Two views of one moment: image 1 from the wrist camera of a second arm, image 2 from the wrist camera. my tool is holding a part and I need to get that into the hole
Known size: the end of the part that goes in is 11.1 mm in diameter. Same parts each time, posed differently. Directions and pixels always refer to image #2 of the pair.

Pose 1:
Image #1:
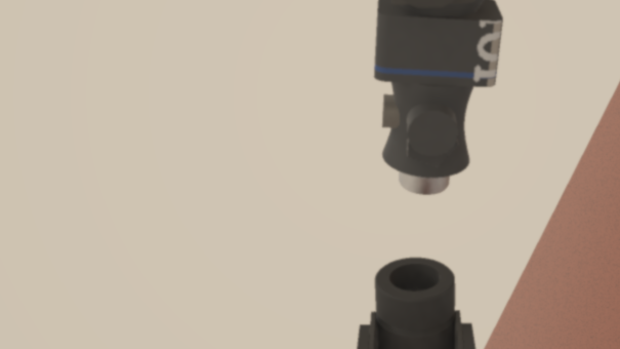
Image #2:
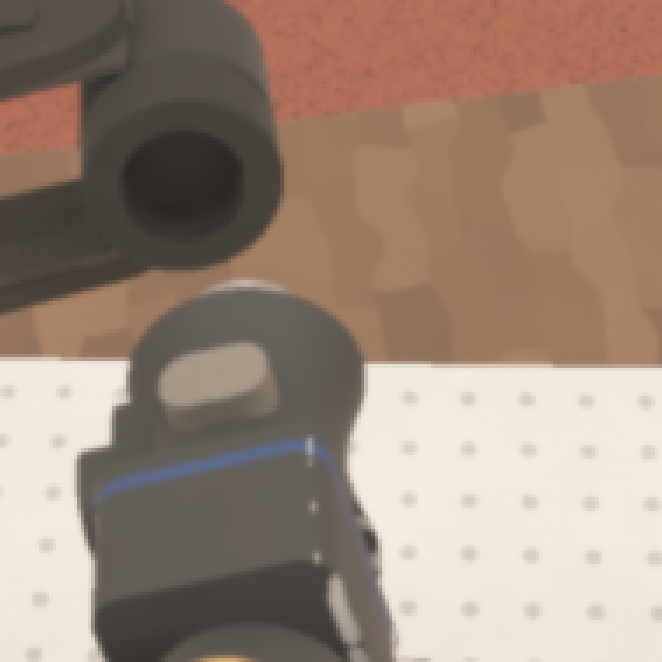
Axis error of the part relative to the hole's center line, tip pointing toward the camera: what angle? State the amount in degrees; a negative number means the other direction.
6
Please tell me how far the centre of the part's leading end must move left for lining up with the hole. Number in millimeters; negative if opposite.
3.8
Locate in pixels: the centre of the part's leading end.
(245, 331)
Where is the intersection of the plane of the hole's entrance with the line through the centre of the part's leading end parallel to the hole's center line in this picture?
(228, 198)
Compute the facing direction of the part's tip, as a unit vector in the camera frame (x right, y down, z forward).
[0.01, -0.51, 0.86]
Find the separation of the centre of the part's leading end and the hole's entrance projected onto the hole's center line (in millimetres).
21.3

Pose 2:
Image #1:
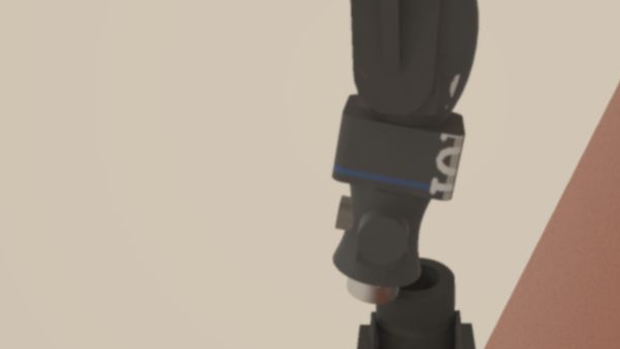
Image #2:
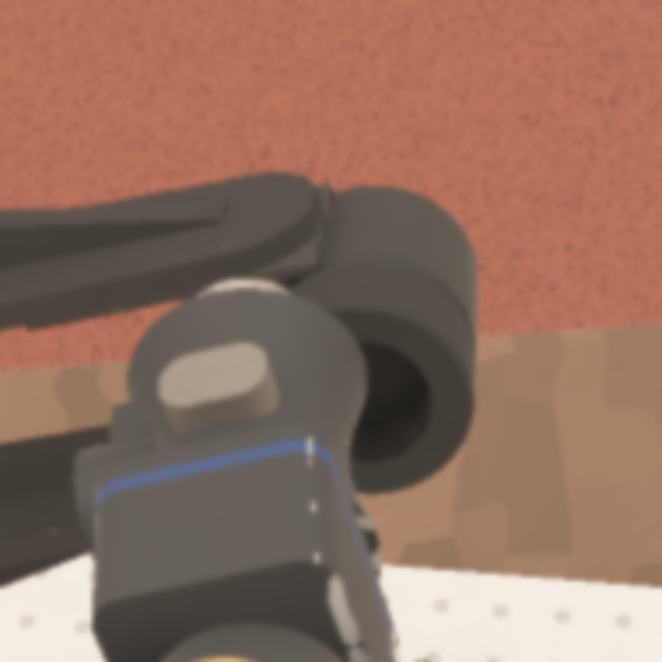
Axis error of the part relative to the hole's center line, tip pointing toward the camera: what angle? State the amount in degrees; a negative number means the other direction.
9
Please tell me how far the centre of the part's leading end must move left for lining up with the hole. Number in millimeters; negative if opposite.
-10.3
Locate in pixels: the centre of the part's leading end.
(245, 331)
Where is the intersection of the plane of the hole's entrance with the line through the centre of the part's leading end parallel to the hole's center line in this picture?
(246, 323)
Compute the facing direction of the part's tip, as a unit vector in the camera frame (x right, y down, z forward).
[0.01, -0.51, 0.86]
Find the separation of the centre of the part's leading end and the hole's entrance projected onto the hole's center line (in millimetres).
1.2

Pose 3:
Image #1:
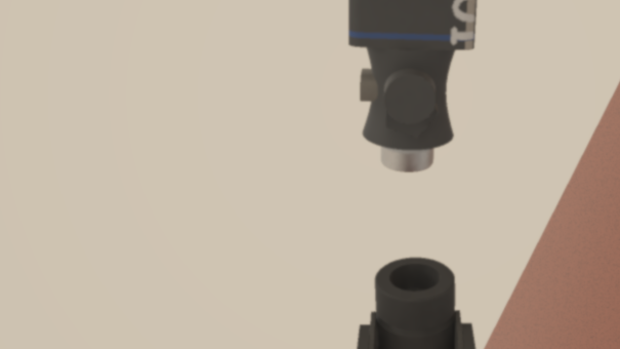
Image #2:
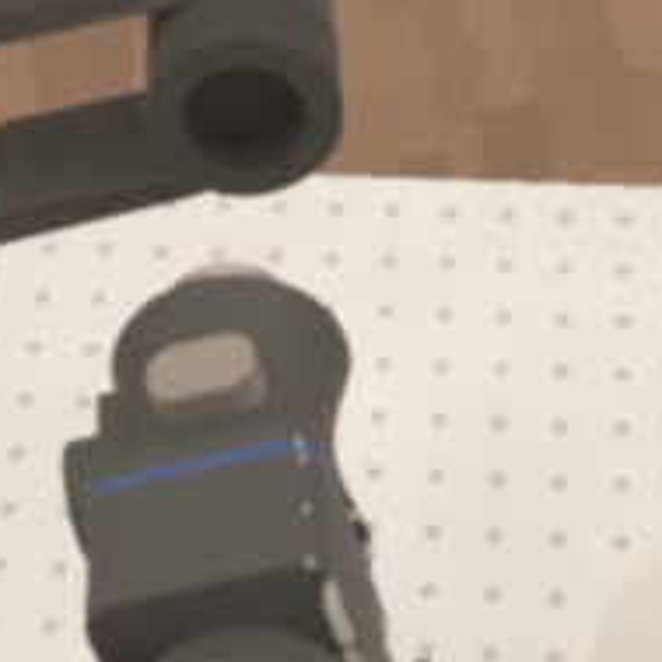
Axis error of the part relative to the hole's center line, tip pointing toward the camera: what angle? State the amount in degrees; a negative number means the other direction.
3
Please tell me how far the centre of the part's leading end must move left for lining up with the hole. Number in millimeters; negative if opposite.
-1.7
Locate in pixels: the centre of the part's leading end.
(227, 312)
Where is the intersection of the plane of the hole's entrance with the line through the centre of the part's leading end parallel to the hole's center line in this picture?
(224, 113)
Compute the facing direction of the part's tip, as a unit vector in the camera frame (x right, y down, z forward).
[-0.02, -0.55, 0.83]
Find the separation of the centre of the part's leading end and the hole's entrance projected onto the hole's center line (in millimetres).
28.3

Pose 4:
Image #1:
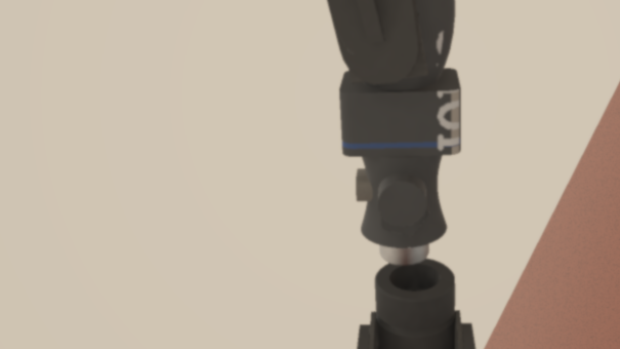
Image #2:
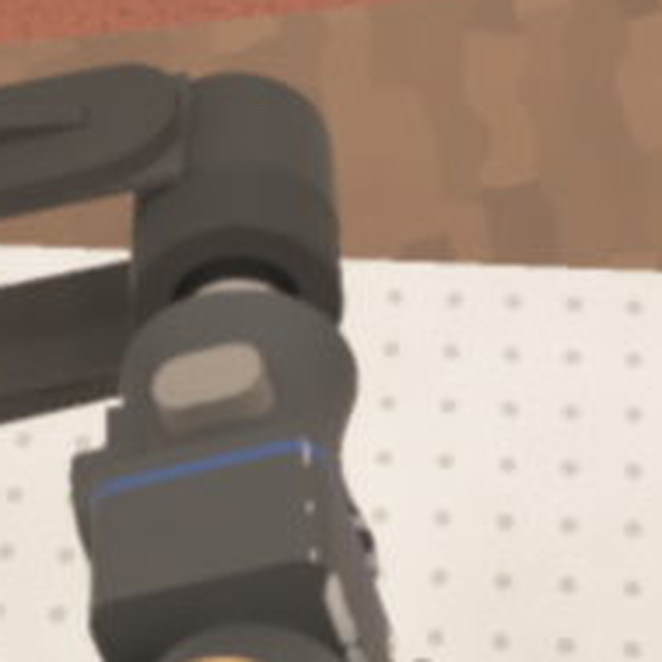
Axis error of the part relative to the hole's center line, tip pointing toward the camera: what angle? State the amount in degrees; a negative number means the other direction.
0
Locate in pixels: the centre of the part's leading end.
(237, 332)
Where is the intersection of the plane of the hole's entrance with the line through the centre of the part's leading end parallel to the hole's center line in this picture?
(236, 288)
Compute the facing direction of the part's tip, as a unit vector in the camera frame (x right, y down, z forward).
[0.00, -0.51, 0.86]
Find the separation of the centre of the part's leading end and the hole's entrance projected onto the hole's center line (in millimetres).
5.7
